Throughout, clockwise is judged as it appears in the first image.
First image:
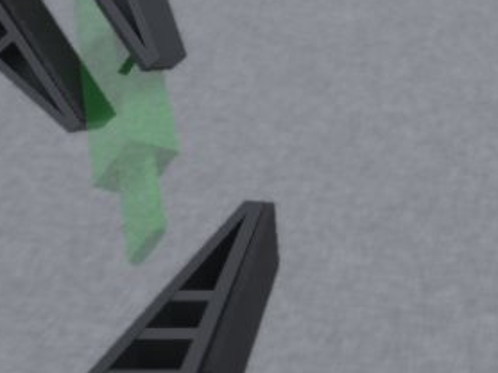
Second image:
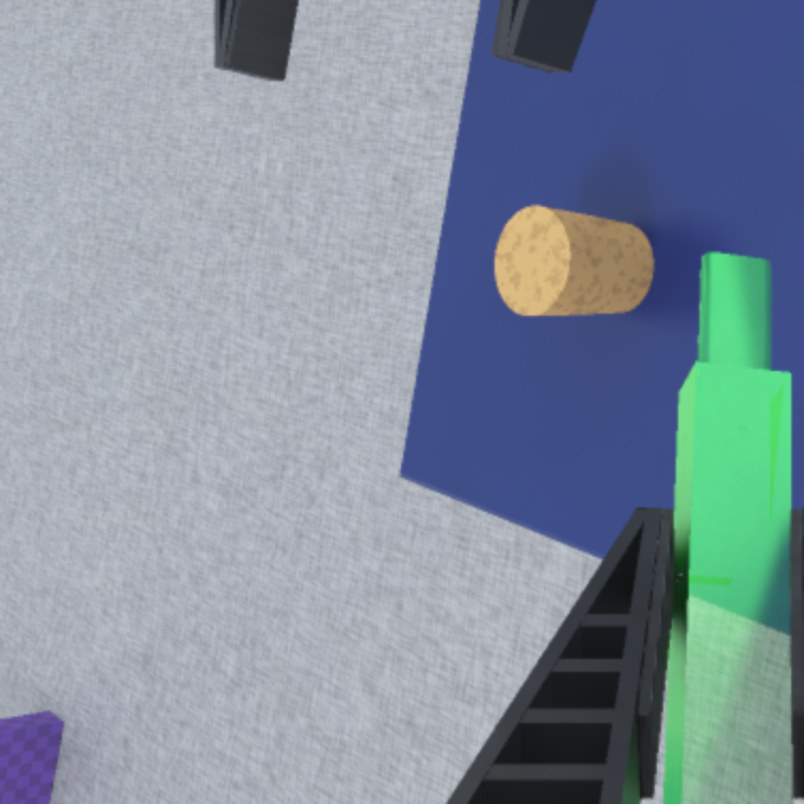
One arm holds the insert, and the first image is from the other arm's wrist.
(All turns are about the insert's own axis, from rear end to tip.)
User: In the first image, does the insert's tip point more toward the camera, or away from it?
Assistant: Toward

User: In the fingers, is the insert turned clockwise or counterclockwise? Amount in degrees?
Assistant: Counterclockwise, 16°
